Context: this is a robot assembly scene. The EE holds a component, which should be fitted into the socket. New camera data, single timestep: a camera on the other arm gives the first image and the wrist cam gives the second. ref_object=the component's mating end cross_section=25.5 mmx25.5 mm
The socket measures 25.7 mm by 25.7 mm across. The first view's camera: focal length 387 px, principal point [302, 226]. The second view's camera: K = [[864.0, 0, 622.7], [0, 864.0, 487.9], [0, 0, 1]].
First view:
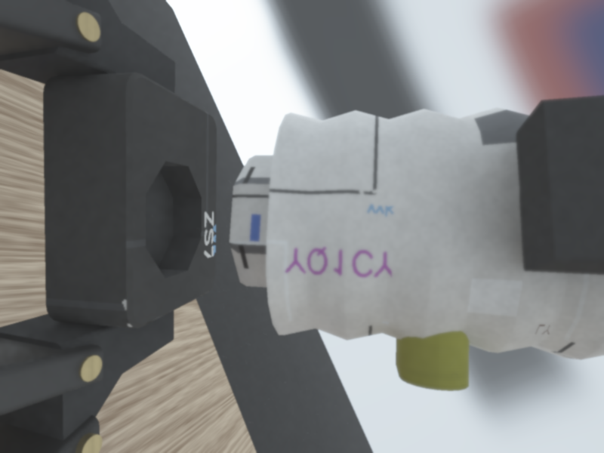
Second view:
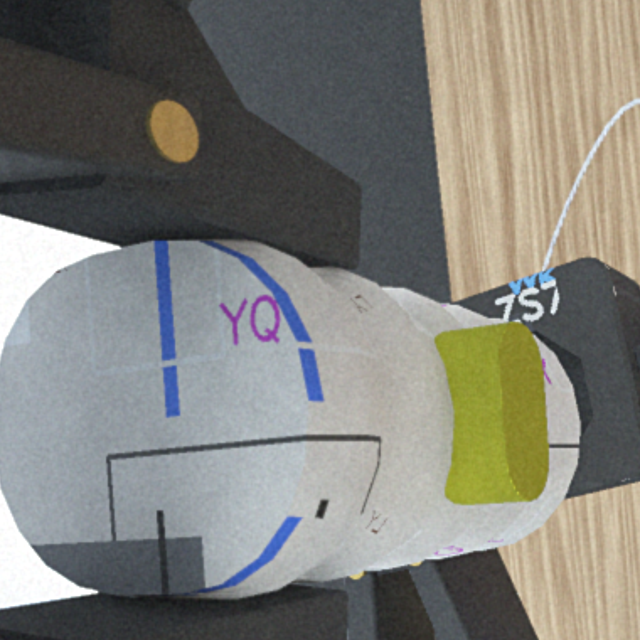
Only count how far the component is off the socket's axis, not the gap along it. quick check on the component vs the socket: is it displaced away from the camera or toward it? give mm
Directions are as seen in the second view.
toward the camera, 2 mm
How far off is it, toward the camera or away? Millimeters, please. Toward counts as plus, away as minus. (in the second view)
+2 mm
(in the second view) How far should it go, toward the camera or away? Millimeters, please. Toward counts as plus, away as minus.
-2 mm
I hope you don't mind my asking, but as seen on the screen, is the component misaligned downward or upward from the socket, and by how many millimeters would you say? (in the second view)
Downward, 6 mm
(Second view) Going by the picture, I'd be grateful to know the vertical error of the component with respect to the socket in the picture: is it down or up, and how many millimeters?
Down, 6 mm
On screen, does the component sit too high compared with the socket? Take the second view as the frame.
No
